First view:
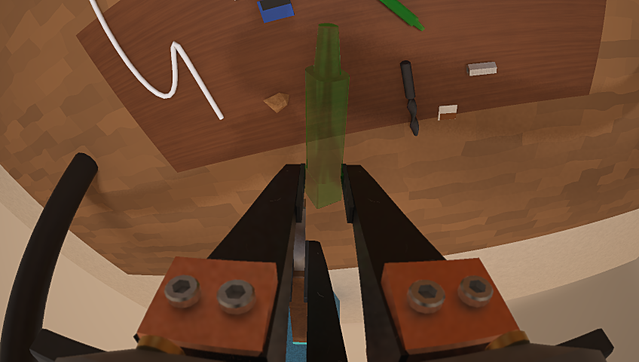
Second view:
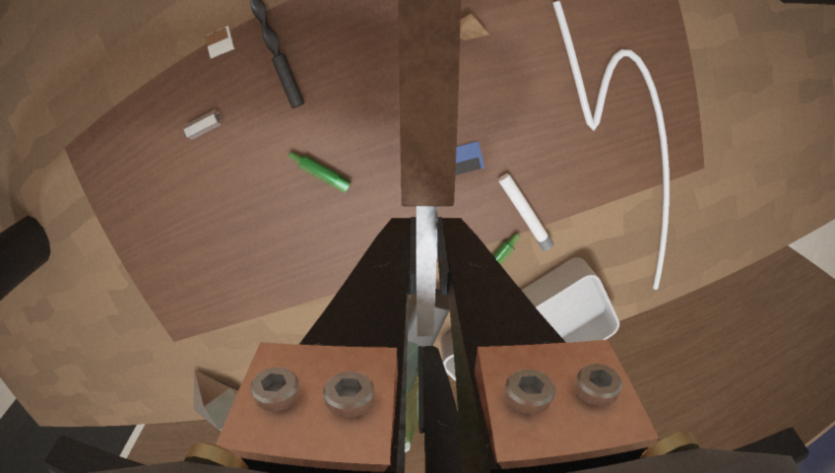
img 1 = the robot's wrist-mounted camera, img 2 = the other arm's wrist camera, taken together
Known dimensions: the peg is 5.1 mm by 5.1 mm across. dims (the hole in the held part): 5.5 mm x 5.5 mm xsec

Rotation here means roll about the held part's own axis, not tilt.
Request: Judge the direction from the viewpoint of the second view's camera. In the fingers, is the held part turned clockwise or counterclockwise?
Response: Clockwise
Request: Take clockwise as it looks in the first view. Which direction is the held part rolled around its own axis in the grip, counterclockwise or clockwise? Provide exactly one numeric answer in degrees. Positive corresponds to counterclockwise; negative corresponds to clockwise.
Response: 28
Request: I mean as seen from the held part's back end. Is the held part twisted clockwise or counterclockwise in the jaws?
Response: Counterclockwise
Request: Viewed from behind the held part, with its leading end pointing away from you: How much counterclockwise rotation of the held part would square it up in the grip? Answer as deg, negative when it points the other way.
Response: -28
